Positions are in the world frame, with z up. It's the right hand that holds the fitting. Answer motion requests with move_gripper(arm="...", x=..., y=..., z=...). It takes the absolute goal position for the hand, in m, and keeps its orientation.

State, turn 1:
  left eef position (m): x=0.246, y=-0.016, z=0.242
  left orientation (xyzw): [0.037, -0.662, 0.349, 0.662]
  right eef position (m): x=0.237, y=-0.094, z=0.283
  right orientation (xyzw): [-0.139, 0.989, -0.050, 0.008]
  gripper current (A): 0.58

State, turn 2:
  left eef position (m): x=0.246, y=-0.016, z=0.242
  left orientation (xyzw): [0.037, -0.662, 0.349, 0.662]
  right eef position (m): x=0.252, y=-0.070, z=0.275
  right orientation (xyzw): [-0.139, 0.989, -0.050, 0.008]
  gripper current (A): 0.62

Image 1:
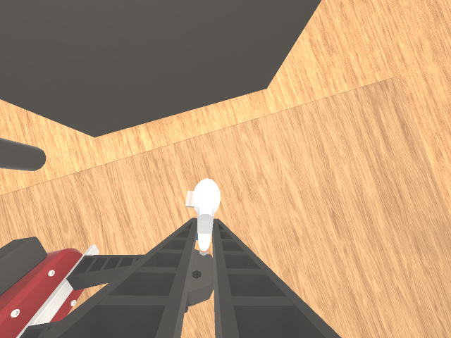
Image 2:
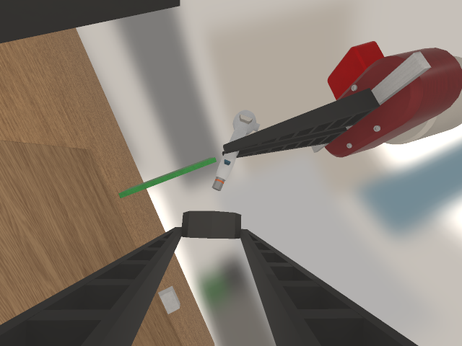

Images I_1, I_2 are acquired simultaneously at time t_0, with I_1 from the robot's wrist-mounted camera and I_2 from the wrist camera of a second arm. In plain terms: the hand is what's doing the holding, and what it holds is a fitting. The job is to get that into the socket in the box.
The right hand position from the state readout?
x=0.252, y=-0.070, z=0.275

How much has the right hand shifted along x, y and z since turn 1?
x=0.015, y=0.024, z=-0.008
